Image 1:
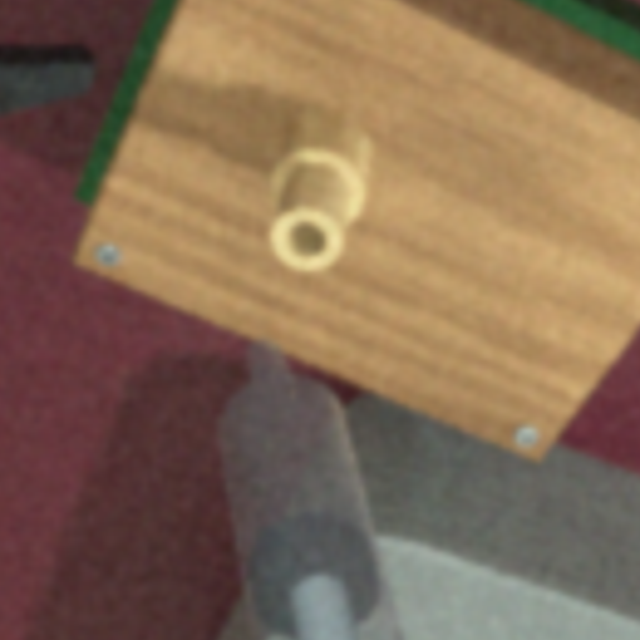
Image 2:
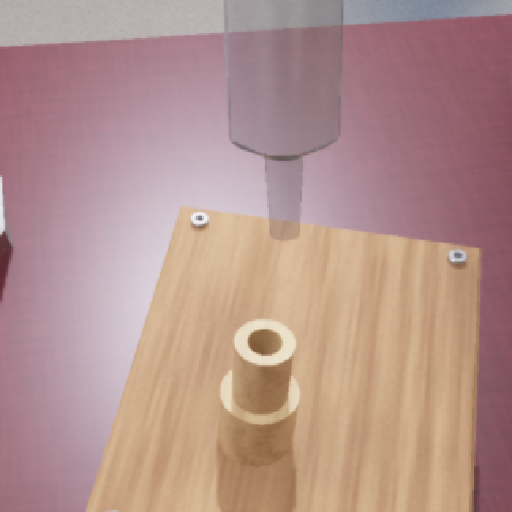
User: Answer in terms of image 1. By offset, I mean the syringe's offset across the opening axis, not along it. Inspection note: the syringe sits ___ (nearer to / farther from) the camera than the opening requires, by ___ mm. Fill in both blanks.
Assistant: Farther from, 1 mm

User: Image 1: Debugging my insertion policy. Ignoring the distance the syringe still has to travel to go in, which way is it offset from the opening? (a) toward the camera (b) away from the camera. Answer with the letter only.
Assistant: b

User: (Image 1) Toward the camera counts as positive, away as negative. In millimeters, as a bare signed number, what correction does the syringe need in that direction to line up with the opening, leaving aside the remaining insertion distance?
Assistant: 1

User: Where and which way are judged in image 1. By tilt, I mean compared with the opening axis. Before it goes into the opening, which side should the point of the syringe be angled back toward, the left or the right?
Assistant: It should be angled back toward the right.

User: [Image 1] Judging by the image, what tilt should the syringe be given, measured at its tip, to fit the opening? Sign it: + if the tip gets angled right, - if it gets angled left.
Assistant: 15.0°

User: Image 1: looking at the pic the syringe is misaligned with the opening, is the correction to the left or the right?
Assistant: to the right
